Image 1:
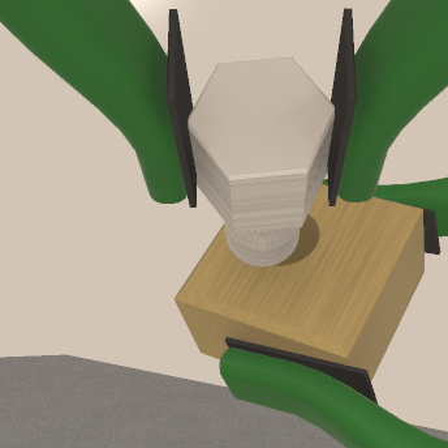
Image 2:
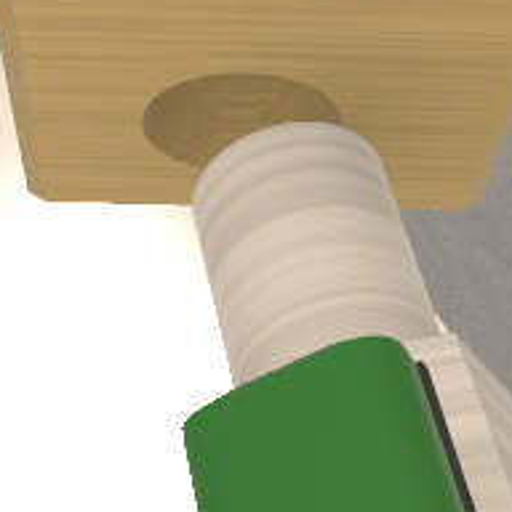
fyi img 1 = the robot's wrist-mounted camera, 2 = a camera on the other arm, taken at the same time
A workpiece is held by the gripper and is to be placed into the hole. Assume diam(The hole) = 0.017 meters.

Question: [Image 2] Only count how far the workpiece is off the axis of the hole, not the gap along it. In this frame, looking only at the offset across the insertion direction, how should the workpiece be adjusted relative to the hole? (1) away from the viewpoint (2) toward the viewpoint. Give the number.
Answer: 2
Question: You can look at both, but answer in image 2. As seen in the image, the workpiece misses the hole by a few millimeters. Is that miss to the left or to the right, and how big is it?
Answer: To the right, 4 mm
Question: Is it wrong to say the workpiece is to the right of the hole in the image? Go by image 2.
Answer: No
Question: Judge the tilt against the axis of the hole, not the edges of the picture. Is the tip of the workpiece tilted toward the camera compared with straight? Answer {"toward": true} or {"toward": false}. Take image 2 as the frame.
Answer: {"toward": false}
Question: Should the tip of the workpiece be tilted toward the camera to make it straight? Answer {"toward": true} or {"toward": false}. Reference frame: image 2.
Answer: {"toward": true}
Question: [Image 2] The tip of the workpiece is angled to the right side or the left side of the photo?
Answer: It is angled to the left side.
